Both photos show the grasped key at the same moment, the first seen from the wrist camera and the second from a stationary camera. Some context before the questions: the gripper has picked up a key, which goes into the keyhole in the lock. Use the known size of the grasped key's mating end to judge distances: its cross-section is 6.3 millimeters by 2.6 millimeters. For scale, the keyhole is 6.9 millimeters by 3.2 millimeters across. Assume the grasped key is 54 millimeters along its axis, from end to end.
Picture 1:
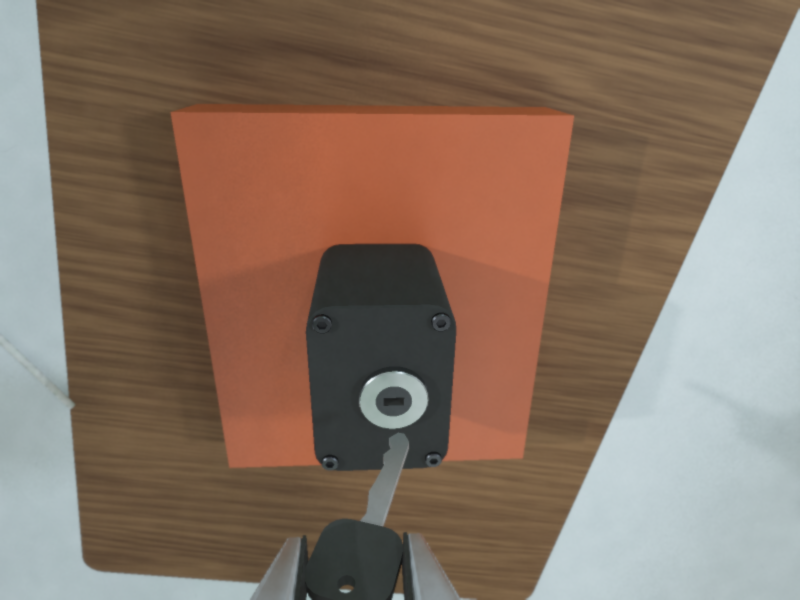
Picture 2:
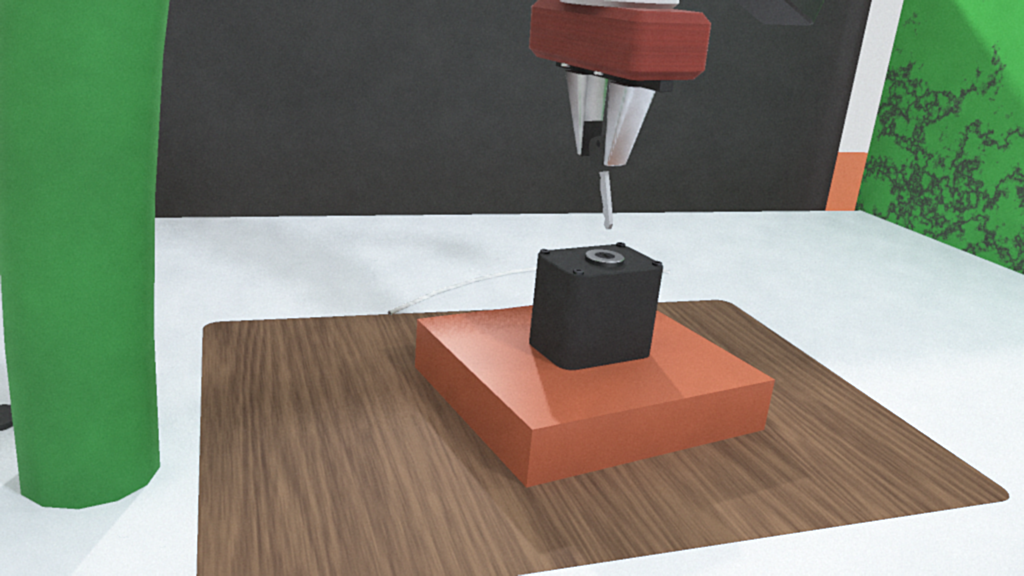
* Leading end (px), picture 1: (401, 436)
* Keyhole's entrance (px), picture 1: (393, 401)
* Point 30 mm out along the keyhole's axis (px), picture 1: (399, 466)
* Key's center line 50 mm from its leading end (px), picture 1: (346, 588)
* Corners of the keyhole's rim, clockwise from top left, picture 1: (383, 397), (404, 397), (404, 405), (383, 405)
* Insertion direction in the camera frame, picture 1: [-0.06, -0.43, 0.90]
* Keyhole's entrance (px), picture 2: (604, 255)
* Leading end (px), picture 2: (608, 229)
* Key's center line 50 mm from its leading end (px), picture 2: (600, 143)
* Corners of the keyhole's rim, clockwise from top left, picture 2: (599, 253), (603, 253), (610, 257), (606, 257)
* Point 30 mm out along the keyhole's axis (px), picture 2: (611, 206)
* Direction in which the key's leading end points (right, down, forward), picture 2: [0.10, 0.99, 0.11]
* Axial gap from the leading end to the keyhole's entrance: 17 mm
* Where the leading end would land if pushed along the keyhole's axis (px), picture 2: (605, 256)
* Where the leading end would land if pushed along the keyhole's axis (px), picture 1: (398, 403)

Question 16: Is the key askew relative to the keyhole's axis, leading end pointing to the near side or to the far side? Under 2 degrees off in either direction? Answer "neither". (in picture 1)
neither

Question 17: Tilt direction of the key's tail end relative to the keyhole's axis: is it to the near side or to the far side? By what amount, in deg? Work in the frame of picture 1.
Far side, 1 degree

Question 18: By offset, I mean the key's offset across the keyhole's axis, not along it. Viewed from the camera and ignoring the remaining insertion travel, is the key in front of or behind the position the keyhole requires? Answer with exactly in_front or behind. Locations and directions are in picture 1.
behind

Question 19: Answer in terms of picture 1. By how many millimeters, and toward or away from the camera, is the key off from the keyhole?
1 mm away from the camera.

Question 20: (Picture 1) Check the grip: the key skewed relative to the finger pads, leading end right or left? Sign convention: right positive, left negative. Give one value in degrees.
18

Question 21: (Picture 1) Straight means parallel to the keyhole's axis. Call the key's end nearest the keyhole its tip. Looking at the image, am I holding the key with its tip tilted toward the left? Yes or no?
No

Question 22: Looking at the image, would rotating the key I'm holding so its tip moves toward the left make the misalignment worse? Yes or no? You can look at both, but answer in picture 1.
No

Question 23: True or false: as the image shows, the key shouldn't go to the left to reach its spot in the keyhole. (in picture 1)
False

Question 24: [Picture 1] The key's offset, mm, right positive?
1 mm

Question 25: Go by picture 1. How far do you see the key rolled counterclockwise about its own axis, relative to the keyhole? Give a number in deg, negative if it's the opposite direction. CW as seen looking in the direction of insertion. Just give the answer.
-1
